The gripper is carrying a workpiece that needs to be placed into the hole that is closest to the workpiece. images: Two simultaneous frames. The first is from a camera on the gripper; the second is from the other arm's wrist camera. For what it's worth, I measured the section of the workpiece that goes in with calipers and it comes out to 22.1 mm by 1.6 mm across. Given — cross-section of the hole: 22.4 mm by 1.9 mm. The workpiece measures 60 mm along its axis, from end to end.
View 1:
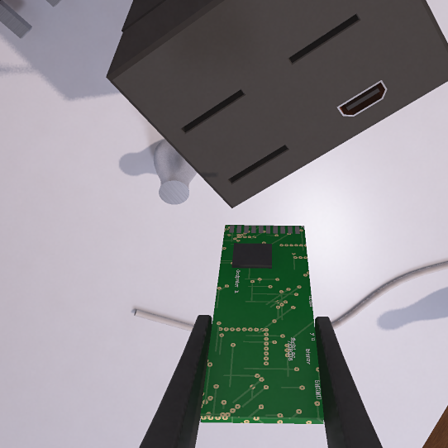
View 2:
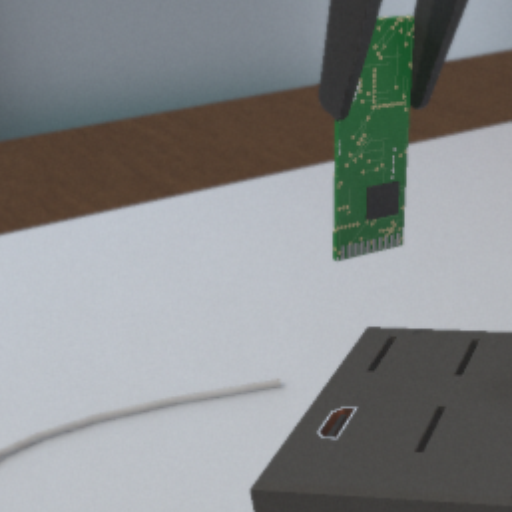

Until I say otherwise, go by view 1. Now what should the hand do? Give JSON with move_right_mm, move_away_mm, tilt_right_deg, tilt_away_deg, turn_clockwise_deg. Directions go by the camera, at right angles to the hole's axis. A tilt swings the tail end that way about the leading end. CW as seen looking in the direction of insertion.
{"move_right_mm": 0.2, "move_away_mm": -0.9, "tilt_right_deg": 4, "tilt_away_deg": 7, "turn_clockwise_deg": -35}
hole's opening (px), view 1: (257, 164)
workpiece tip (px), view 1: (264, 227)
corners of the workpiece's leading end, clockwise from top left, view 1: (225, 224), (304, 225), (304, 230), (225, 229)
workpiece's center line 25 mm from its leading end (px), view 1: (263, 287)
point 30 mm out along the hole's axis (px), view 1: (265, 226)
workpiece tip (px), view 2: (368, 252)
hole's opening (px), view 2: (382, 352)
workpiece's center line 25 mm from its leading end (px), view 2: (371, 161)
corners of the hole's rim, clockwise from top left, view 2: (390, 335), (396, 335), (373, 371), (366, 370)
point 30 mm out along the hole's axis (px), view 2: (370, 251)
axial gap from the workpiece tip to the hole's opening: 2.9 cm
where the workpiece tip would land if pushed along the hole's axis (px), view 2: (380, 351)
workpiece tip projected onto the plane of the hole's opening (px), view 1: (257, 167)

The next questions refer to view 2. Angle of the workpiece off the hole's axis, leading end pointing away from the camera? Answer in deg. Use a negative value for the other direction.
+2.5

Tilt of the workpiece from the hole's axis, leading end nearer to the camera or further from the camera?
further

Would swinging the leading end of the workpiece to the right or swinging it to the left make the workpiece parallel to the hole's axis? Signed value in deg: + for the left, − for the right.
-8.1

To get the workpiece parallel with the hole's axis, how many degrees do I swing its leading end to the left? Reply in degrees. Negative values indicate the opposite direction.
-8.1
